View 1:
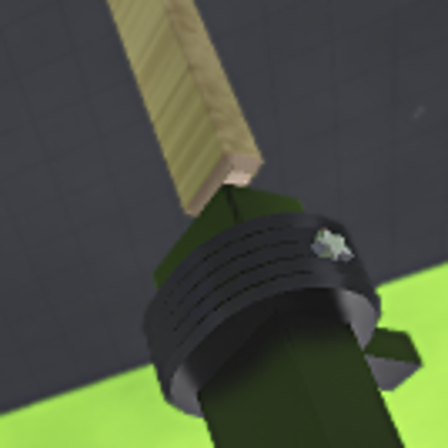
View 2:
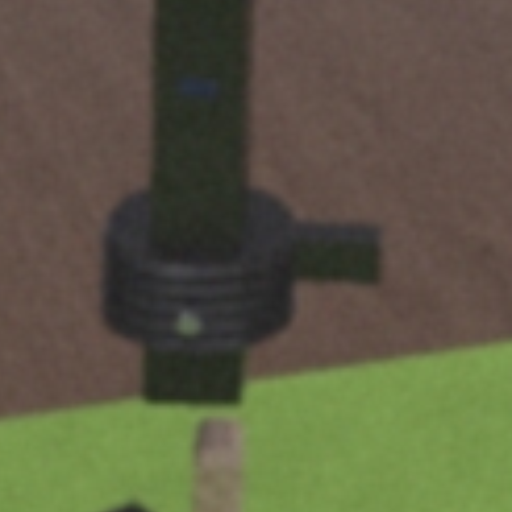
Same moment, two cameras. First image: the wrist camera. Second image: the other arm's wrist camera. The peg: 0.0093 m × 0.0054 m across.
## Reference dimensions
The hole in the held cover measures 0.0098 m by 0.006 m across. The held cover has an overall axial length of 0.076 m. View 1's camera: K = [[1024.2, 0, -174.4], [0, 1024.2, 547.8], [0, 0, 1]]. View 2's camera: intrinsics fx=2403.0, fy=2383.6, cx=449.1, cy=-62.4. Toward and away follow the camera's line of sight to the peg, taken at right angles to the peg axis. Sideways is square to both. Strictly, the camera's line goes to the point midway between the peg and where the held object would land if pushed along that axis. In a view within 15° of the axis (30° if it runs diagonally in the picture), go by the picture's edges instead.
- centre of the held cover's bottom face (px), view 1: (222, 237)
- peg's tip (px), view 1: (225, 194)
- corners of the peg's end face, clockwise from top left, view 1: (230, 166), (257, 171), (221, 220), (195, 216)
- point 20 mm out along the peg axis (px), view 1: (275, 319)
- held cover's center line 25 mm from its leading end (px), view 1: (288, 408)
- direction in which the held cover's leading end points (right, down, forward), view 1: [-0.08, -0.86, 0.50]
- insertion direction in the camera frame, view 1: [-0.08, -0.86, 0.50]
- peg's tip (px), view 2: (219, 432)
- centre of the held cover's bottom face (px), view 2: (197, 374)
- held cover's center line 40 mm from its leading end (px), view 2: (204, 33)
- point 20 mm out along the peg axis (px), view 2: (223, 269)
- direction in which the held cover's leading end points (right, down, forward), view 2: [-0.05, 0.95, 0.31]
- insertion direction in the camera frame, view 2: [-0.05, 0.95, 0.31]
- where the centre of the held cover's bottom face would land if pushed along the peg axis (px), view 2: (196, 434)
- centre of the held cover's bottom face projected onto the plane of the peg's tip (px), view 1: (206, 194)
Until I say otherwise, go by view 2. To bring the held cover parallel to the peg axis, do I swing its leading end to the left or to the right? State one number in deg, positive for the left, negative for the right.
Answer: 0
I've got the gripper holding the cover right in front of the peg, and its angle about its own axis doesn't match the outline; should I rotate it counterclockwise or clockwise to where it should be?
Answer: Rotate it 3° counterclockwise.
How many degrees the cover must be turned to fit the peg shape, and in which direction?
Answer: 3° counterclockwise
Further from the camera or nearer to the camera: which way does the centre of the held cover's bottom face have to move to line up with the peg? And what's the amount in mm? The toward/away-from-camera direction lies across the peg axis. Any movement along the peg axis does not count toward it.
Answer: 0 mm
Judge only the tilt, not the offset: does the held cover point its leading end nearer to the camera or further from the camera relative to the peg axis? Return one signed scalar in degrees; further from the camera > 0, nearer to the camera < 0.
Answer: 0
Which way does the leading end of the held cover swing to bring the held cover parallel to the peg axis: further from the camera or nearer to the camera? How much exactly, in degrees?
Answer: 0°
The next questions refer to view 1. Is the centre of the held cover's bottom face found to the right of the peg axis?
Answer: no
